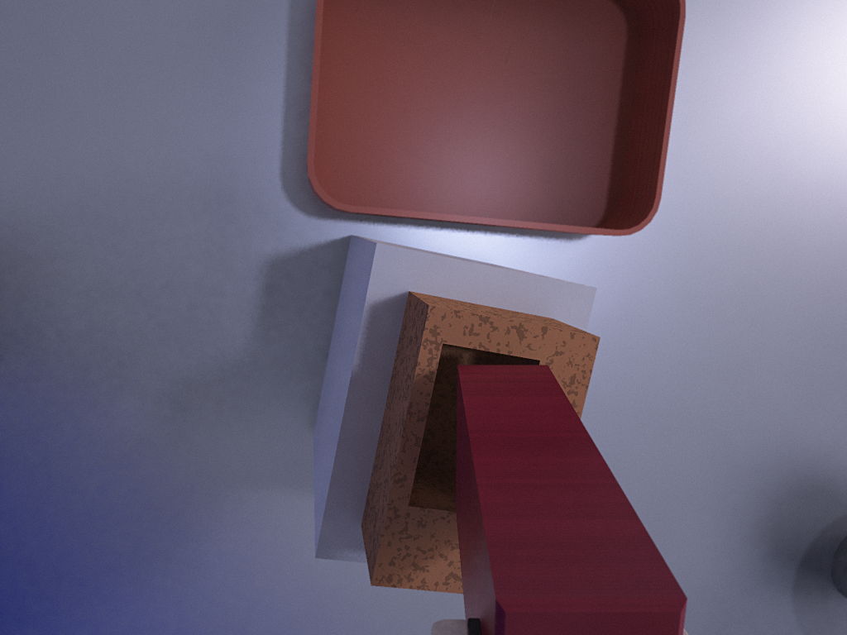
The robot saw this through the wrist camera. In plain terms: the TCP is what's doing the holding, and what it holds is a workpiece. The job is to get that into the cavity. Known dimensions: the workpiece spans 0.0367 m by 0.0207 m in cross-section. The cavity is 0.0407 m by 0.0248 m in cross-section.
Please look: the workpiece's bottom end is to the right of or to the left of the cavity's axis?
Right
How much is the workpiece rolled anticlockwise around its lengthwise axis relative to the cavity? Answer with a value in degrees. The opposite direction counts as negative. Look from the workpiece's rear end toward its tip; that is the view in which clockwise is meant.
12
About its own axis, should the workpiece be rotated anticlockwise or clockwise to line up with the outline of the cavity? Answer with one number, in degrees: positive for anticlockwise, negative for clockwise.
-12
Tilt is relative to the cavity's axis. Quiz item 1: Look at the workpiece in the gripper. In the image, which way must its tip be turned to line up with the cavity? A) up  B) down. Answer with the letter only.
B
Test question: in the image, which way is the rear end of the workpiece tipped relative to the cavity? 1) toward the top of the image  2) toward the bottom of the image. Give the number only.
2
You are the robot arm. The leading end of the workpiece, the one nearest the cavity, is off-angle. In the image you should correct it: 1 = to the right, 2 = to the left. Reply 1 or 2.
2
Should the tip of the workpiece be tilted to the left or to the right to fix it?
The tip should be tilted to the left.
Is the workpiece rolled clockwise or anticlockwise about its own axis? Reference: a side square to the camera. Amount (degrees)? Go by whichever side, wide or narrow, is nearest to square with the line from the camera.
Clockwise, 16°
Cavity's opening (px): (474, 433)
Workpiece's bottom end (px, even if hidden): (499, 436)
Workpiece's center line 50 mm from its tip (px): (536, 570)
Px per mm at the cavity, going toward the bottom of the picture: 4.0
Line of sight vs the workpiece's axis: 26°
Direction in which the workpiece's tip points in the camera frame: [0.00, -0.25, 0.97]
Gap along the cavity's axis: 3.5 mm
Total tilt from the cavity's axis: 12°
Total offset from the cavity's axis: 5.3 mm
